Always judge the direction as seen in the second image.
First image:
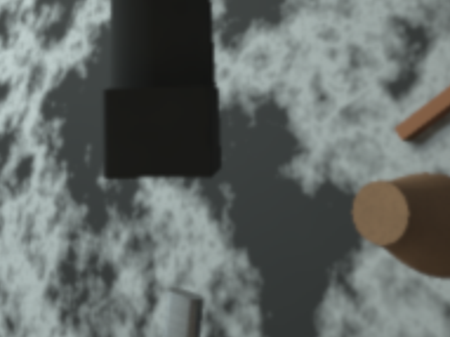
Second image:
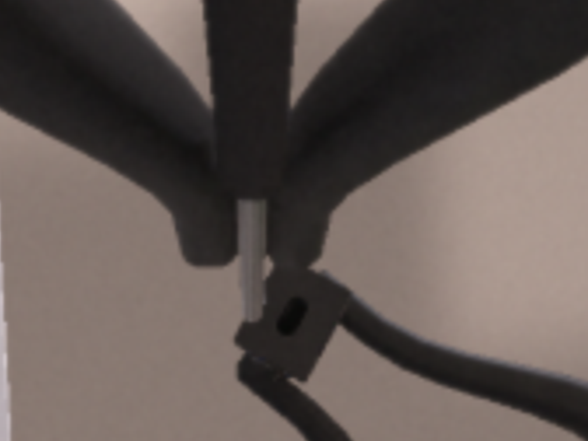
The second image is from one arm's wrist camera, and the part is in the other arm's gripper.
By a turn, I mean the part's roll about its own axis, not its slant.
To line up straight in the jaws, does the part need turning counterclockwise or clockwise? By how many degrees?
10° clockwise
